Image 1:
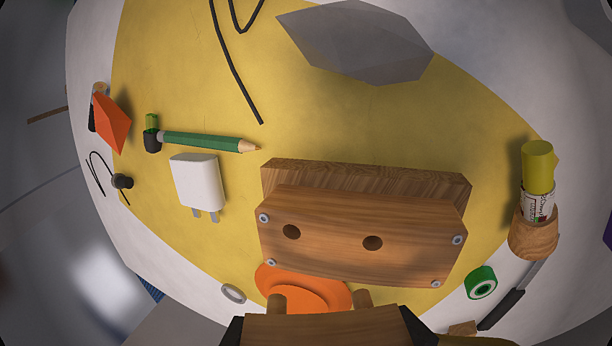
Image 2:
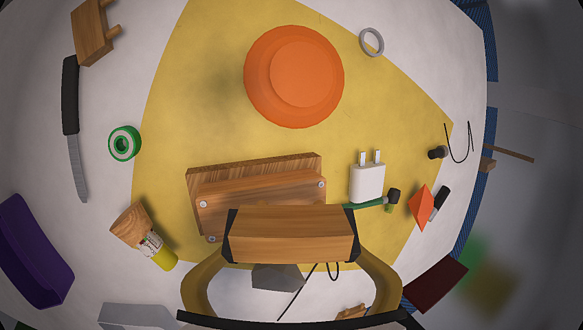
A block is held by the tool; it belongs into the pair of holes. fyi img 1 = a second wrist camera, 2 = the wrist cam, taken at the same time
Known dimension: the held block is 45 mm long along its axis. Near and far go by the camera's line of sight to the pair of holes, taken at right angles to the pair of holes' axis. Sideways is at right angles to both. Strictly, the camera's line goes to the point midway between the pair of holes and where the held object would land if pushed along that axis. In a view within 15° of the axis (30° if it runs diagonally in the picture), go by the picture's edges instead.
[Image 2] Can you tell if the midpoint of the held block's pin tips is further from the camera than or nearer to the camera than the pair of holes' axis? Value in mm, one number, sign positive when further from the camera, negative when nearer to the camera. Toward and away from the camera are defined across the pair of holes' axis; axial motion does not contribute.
-18.8

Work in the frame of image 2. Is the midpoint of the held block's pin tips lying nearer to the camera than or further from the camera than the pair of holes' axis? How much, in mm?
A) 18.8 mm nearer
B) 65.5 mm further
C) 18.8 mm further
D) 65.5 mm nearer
A

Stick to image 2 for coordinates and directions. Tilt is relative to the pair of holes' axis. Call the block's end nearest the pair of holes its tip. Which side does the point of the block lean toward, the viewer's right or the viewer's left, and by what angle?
The viewer's right, 18°

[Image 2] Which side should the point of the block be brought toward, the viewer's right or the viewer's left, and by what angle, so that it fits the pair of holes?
The viewer's left, 18°

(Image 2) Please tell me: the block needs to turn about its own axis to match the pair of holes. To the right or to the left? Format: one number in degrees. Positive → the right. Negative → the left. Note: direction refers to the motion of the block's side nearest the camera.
-1
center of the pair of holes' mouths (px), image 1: [331, 238]
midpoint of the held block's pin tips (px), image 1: [319, 297]
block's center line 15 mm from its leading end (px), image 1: [322, 324]
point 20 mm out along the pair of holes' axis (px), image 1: [320, 270]
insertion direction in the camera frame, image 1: [0.28, -0.38, 0.88]
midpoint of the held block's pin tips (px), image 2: [290, 205]
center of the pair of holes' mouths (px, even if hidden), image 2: [283, 218]
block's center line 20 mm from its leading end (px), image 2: [290, 222]
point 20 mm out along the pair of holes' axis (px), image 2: [291, 232]
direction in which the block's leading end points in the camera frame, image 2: [-0.01, -0.33, 0.94]
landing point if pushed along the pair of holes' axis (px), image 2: [282, 194]
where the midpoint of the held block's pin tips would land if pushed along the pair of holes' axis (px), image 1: [328, 268]
